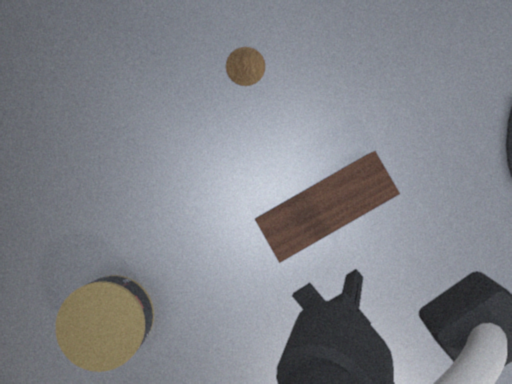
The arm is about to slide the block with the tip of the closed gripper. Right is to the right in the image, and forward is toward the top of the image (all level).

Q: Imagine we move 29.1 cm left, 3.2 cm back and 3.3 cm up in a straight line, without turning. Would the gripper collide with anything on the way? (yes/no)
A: no
